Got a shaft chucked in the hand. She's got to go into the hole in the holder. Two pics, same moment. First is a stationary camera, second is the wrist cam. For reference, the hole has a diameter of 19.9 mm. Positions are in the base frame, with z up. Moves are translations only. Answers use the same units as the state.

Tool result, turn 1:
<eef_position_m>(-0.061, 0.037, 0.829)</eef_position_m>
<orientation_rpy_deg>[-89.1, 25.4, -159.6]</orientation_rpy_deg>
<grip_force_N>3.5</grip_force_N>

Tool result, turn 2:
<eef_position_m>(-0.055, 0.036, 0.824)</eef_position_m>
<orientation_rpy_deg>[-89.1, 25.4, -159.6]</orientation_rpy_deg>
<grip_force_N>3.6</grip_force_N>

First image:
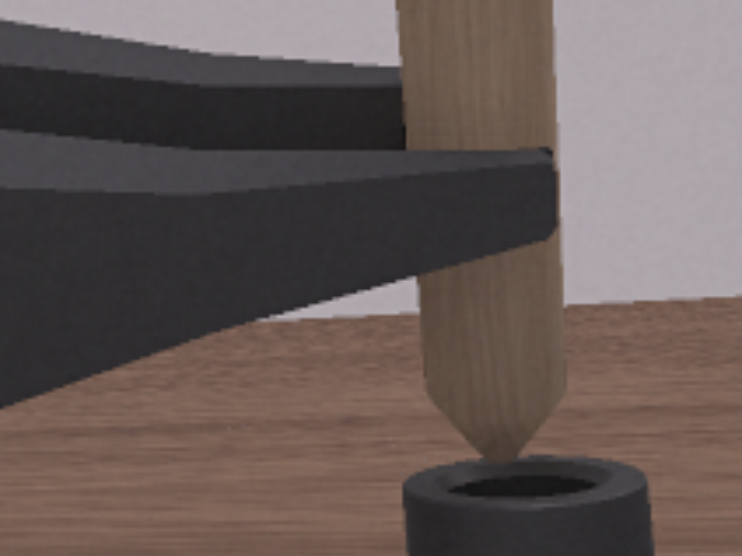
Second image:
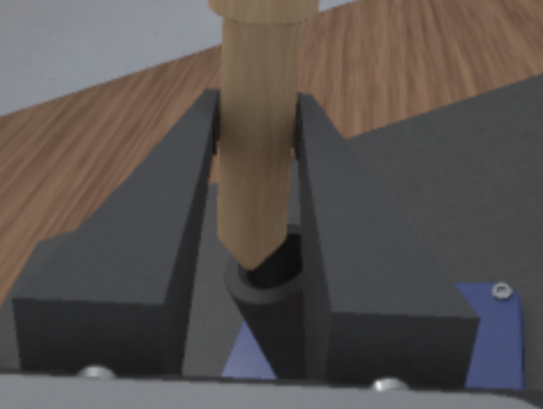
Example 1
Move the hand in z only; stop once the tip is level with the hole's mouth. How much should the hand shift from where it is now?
(0.000, 0.000, -0.002)

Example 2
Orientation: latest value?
[-89.1, 25.4, -159.6]

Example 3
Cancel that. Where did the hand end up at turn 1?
(-0.061, 0.037, 0.829)
